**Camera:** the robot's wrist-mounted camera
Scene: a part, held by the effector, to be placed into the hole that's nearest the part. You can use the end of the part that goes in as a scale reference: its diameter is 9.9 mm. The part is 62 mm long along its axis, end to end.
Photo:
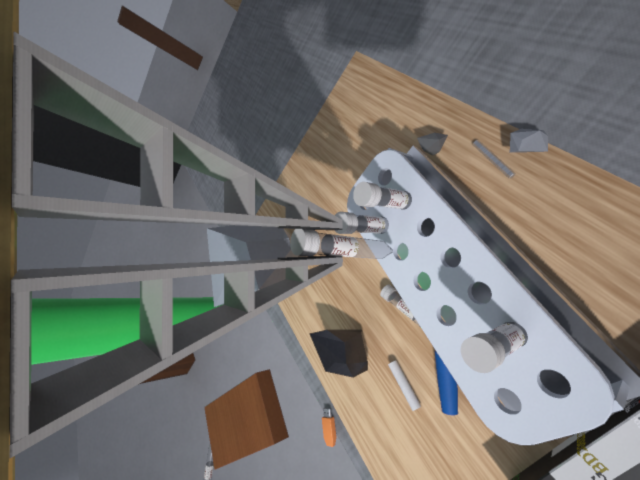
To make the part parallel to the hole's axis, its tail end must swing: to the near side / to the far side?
near side
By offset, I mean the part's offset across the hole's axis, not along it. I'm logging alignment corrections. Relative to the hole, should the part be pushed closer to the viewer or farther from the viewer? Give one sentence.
It should be pushed closer to the viewer.
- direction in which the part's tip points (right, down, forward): [0.79, 0.09, 0.60]
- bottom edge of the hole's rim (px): (401, 260)
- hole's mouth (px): (400, 251)
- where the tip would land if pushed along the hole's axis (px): (398, 250)
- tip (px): (391, 250)
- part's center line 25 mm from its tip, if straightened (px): (360, 251)
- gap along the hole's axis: 6.9 mm
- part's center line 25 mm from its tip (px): (359, 247)
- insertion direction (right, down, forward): [0.77, 0.00, 0.63]
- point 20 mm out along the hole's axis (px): (377, 252)
